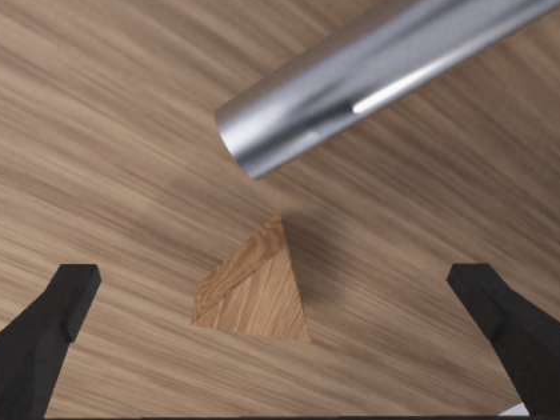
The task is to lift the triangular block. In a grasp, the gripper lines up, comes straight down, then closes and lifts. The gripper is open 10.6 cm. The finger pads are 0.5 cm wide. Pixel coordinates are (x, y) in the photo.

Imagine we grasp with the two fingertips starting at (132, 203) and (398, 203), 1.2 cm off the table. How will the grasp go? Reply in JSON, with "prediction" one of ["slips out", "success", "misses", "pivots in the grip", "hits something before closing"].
{"prediction": "misses"}
